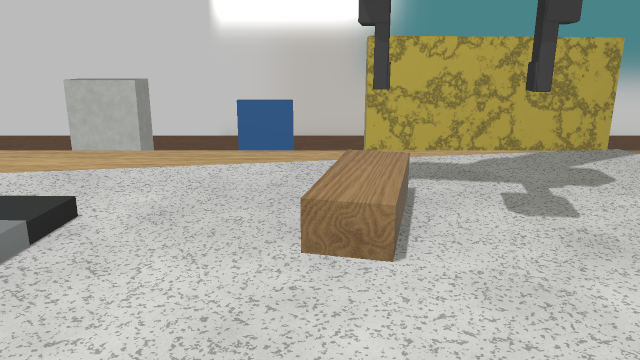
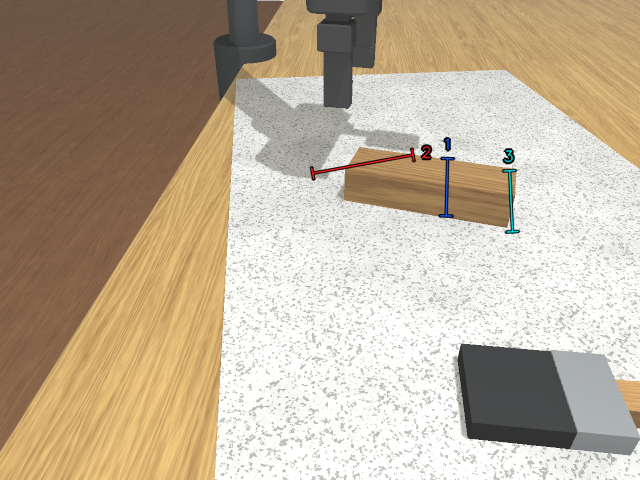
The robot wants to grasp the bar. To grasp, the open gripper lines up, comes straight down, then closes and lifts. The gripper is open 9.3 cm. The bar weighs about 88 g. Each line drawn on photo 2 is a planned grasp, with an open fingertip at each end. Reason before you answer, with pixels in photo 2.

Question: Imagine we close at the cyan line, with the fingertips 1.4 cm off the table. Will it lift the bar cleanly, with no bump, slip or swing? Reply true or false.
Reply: Open fingertips: (512, 231) and (509, 170)
Way in: clear.
The fingers overlap it by 1.3 cm from their tips.
Width at the pads: 4.3 cm
Once gripped, the pads press on it head-on.
Weight: about 88 g
Center of mass: (428, 185), 5.9 cm horizontally from the middle of where it's gripped
The pads can hold that.
Answer: true
